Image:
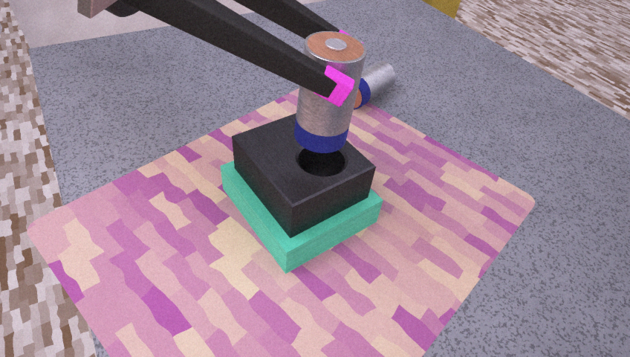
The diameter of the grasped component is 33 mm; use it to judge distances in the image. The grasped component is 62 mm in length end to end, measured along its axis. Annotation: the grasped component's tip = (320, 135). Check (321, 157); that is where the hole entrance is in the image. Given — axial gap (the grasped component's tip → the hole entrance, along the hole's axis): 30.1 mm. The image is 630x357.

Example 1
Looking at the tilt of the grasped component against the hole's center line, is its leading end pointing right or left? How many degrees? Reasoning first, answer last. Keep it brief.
Leading end at (320, 135)
50 mm back along its center line: (332, 64)
If it were straight, that would be at (328, 63)
The difference has a component of 4.0 px right
At about 1.86 px/mm, that's 4.0 / 1.86 = 2.2 mm
Its rear end leans asin(2.2 / 50) = 3° that way, so its leading end points left
Answer: Left, 3°

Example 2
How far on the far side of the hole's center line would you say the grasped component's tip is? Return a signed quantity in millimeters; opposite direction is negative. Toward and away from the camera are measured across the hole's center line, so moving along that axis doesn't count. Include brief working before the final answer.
Leading end at (320, 135), hole at (321, 157)
Gap along the axis ≈ 30.1 mm
Pushed straight in, it lands at (316, 169)
Its miss has a component of 12.8 px to the near side
Scale that way ≈ 0.99 px/mm
Offset = 12.8 / 0.99 = 12.9 mm
Answer: -12.9
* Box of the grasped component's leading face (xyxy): [294, 119, 346, 153]
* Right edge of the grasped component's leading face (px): (345, 139)
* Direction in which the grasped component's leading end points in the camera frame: [-0.12, 0.69, 0.71]
